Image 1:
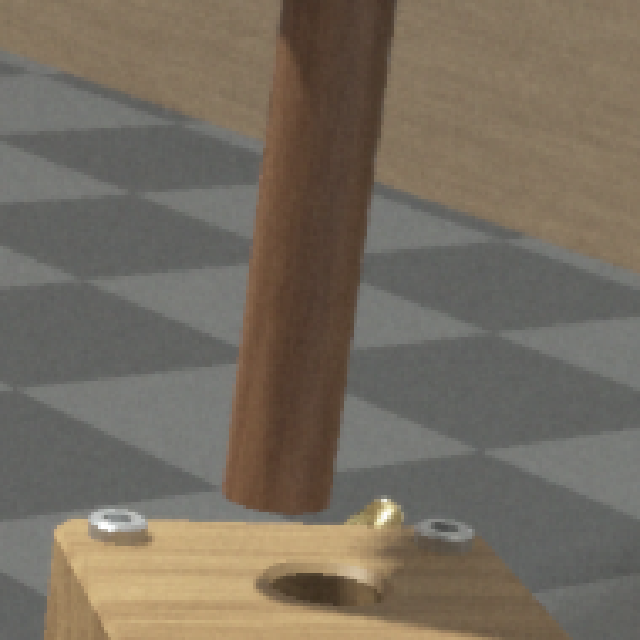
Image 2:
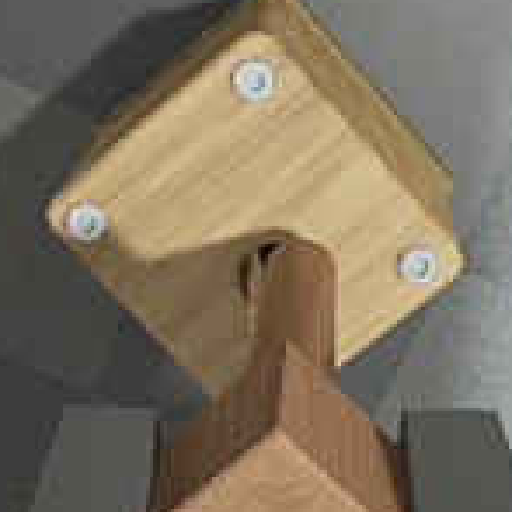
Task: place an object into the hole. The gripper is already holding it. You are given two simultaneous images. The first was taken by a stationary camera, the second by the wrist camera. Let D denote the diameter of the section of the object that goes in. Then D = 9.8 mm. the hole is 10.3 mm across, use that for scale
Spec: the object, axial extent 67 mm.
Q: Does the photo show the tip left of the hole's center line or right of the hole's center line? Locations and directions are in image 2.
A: Right
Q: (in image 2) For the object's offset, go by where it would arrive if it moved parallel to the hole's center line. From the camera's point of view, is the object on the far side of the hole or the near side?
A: The near side
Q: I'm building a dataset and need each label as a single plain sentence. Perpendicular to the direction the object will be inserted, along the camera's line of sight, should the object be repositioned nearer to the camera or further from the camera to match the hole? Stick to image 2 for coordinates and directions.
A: It should be repositioned further from the camera.
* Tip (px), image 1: (276, 496)
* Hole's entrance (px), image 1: (328, 582)
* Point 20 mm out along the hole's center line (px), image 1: (356, 371)
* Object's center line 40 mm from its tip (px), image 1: (333, 51)
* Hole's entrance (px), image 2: (272, 279)
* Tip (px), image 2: (300, 272)
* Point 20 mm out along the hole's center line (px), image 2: (264, 336)
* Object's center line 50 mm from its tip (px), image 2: (283, 454)
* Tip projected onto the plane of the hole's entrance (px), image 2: (302, 252)
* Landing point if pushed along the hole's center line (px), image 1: (265, 582)
